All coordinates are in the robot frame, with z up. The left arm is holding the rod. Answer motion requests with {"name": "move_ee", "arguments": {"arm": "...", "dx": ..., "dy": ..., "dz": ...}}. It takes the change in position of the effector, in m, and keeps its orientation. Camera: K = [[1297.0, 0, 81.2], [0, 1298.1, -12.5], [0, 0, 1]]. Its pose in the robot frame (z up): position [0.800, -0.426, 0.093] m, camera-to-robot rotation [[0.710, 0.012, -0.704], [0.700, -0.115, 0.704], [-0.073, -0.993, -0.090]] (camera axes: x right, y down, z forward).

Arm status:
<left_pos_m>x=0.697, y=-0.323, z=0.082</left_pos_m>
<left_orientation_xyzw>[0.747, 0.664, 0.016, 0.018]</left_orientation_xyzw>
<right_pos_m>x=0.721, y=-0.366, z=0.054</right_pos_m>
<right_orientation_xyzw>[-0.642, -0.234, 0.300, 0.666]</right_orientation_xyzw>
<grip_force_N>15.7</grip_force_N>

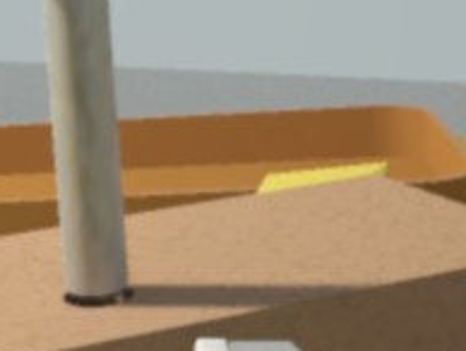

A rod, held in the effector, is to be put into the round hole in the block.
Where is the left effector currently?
x=0.697, y=-0.323, z=0.082

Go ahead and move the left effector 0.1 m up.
{"name": "move_ee", "arguments": {"arm": "left", "dx": 0.000, "dy": 0.000, "dz": 0.100}}

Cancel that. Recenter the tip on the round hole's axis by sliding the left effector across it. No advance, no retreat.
{"name": "move_ee", "arguments": {"arm": "left", "dx": 0.000, "dy": 0.000, "dz": 0.000}}
